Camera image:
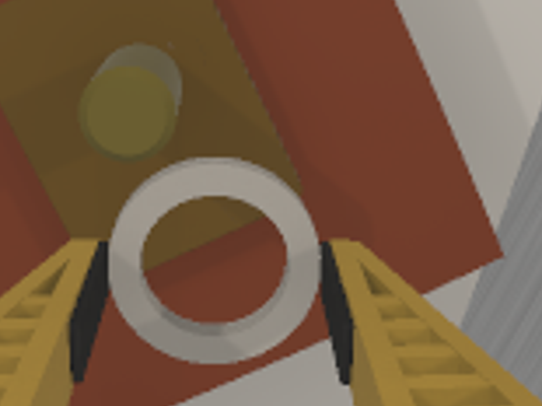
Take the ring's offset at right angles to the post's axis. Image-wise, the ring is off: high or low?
Low
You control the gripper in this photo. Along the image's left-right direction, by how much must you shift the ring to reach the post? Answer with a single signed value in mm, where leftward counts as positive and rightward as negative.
+18 mm
